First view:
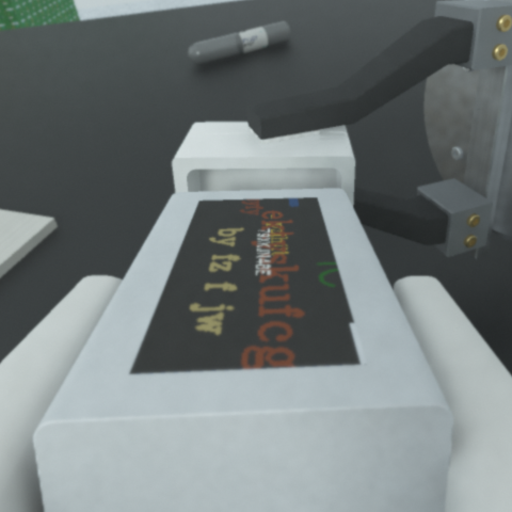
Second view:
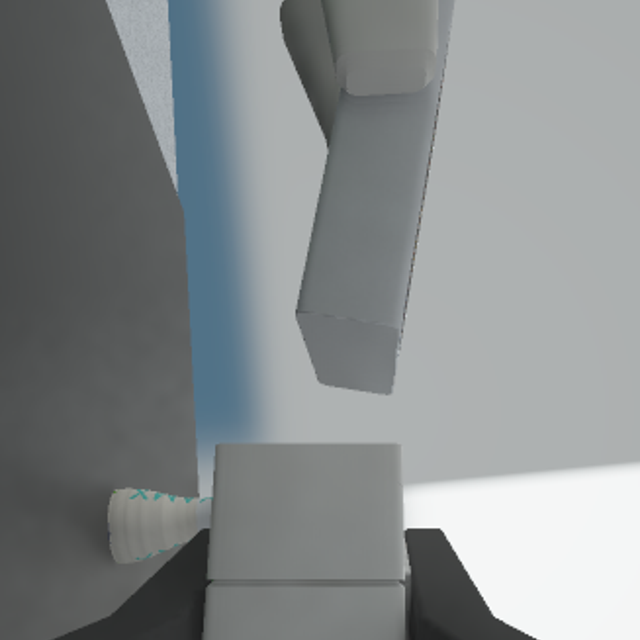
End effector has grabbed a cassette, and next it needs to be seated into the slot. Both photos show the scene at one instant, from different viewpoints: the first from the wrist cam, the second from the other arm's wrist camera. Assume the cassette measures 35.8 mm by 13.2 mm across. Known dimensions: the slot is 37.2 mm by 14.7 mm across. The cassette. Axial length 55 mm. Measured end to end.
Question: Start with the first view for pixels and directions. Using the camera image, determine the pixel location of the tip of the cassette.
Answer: [259, 220]
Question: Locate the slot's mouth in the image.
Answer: [264, 195]
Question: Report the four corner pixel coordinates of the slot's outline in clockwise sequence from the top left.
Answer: [185, 169], [342, 167], [340, 220], [191, 221]
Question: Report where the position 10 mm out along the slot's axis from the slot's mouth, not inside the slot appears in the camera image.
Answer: [261, 218]
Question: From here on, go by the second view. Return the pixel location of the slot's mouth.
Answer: [322, 476]
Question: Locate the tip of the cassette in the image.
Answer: [351, 361]
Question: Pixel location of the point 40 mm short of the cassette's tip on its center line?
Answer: [393, 127]
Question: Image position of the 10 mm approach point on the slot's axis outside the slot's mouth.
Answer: [323, 408]
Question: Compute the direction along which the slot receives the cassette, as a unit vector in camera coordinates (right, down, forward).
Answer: [0.00, 0.96, -0.27]
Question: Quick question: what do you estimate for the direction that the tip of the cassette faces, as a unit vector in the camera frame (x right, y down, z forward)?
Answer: [-0.17, 0.96, -0.21]
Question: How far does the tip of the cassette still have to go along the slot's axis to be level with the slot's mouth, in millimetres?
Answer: 17.2 mm
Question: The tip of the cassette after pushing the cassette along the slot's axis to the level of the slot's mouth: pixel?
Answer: [351, 476]
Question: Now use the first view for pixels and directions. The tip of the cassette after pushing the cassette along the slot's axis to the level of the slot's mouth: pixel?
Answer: [264, 180]
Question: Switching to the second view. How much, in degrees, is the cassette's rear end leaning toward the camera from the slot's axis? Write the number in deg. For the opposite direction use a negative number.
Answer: 4
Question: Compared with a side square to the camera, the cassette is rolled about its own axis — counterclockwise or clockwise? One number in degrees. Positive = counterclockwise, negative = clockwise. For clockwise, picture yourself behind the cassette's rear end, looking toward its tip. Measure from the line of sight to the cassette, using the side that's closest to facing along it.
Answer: -5
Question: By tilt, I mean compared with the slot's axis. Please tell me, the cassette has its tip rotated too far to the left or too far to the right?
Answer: Too far to the left.
